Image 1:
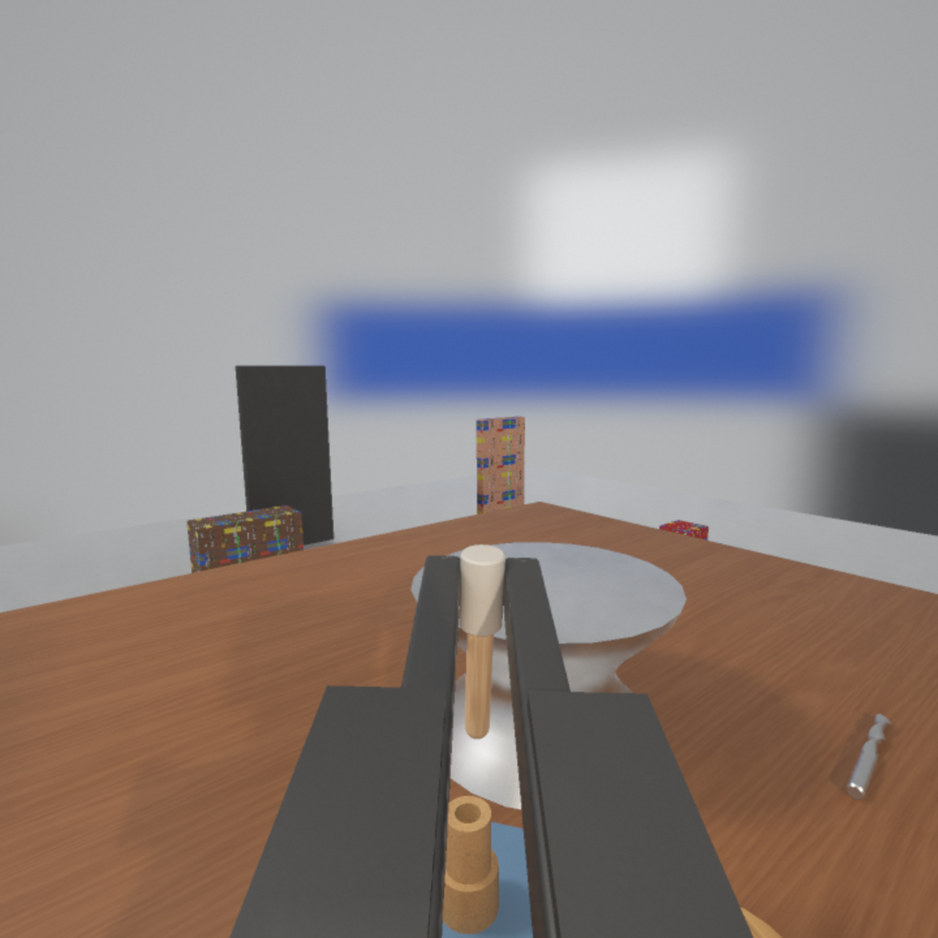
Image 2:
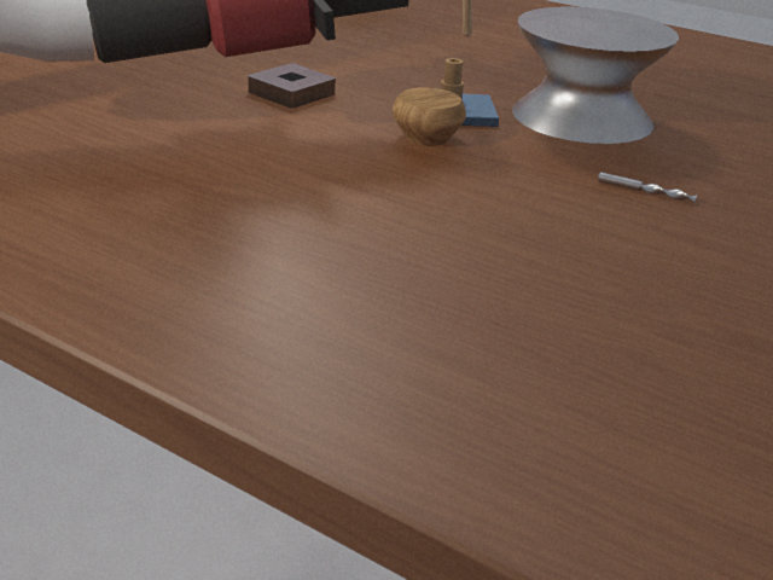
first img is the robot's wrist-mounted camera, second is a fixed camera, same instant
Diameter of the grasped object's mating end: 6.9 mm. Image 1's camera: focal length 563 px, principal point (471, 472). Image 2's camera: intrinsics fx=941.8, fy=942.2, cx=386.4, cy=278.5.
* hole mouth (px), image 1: (467, 813)
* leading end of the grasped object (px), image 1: (476, 735)
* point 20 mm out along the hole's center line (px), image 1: (467, 745)
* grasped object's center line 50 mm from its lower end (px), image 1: (482, 571)
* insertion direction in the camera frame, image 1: [0.01, 0.99, 0.17]
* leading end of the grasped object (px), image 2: (467, 36)
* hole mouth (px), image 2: (454, 60)
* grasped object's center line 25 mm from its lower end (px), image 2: (467, 1)
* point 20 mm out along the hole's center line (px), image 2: (457, 33)
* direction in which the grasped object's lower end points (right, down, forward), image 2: [0.05, 0.83, 0.56]
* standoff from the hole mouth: 18.0 mm
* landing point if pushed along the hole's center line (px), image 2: (464, 61)
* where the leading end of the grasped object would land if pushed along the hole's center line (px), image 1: (477, 793)
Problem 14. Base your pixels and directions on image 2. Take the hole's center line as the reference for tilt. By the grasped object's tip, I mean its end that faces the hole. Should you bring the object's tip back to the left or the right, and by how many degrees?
The left, 6°
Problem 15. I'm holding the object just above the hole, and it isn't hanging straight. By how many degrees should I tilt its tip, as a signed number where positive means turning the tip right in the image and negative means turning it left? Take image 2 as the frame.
-6°
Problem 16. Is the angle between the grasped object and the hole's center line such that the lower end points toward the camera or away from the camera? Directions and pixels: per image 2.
away
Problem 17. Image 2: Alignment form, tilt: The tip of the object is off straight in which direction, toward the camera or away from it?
The tip is off straight by 5° away from the camera.
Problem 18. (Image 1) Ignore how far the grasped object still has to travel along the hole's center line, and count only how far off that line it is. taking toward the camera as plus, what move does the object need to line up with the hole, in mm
+7.1 mm
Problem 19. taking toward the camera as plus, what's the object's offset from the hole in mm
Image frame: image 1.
-7.1 mm
